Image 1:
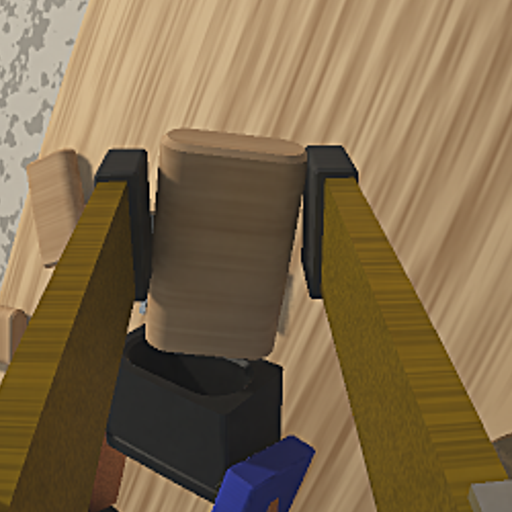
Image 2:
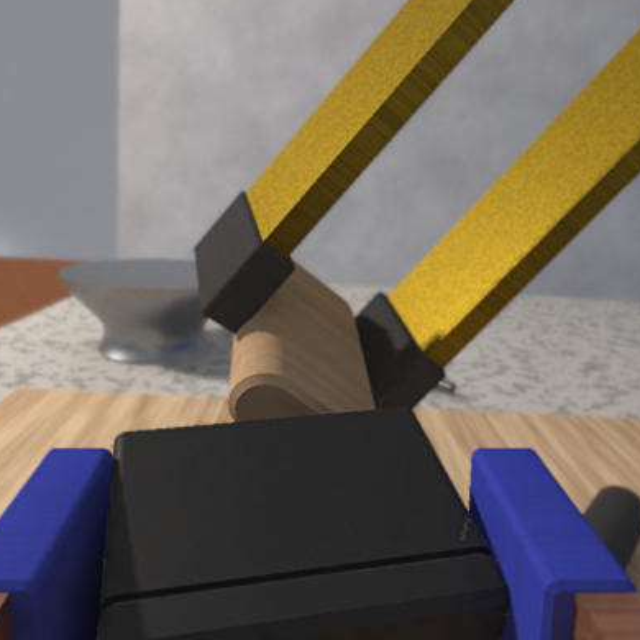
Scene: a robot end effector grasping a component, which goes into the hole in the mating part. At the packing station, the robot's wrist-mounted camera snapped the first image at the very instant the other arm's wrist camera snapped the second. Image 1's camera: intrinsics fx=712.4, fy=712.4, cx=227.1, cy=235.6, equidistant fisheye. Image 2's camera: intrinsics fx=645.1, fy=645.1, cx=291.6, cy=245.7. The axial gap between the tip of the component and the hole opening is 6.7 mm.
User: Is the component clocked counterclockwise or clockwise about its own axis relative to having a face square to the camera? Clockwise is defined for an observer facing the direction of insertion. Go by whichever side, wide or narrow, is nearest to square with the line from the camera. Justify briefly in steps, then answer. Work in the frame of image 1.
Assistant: Across its tip, its midline runs from (150, 338) to (267, 349)
Square to the camera, that would run from (151, 336) to (267, 351)
So it's rolled about 3° counterclockwise
Final answer: Counterclockwise

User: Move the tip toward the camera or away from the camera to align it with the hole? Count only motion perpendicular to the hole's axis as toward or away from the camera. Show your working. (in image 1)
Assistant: Image 1: tip at (209, 344), hole at (186, 361)
Image 2: tip at (309, 439), hole at (268, 484)
Let g be the gap along the axis, d the offset away from image 1's camera, and s the offset to the right in image 1
s ≈ 4.7 mm
In image 1 it looks 3.1 mm out along the axis: 0.84 g + 0.54 d - 0.01 s = 3.1
In image 2 it looks 4.3 mm out along the axis: 0.72 g - 0.43 d - 0.55 s = 4.3
Solving: g = 6.8 mm, d = -4.7 mm
Final answer: Away

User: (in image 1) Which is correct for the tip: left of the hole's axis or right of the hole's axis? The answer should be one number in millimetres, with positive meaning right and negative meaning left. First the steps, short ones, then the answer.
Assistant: Tip at (209, 344), hole at (186, 361)
Gap along the axis ≈ 6.7 mm
Pushed straight in, it lands at (210, 372)
Its miss has a component of 23.2 px right
Scale that way ≈ 4.95 px/mm
Offset = 23.2 / 4.95 = 4.7 mm
Final answer: 4.7

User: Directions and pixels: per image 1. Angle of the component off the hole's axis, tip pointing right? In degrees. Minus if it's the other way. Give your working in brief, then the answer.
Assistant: Tip at (209, 344)
30 mm back along its center line: (227, 205)
If it were straight, that would be at (204, 198)
The difference has a component of 22.3 px right
At about 5.7 px/mm, that's 22.3 / 5.7 = 3.9 mm
Its tail end leans asin(3.9 / 30) = 7° that way, so its tip points left
Final answer: -7

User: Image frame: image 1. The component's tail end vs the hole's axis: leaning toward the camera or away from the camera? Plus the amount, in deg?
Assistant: Toward, 5°

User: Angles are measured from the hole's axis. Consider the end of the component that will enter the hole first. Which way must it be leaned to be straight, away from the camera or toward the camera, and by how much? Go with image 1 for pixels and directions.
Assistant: Toward the camera, 5°

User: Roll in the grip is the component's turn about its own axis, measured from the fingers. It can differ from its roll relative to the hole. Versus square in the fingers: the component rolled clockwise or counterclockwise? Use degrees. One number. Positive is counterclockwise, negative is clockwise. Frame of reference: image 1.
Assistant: 0

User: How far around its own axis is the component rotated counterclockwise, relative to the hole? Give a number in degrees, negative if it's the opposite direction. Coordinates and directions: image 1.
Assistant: 38
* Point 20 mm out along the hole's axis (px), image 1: (182, 273)
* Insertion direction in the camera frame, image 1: [0.02, 0.92, 0.39]
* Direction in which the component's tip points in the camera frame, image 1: [-0.12, 0.88, 0.46]
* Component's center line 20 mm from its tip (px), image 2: (302, 355)
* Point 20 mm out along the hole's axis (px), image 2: (247, 384)
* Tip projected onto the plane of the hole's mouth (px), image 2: (320, 476)

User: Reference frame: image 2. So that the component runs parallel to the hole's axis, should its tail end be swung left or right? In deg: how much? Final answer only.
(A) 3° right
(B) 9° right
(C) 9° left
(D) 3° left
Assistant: C

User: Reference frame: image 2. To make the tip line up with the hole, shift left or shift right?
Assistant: Left

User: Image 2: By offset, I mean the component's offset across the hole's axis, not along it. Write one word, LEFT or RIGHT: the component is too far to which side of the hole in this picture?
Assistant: RIGHT
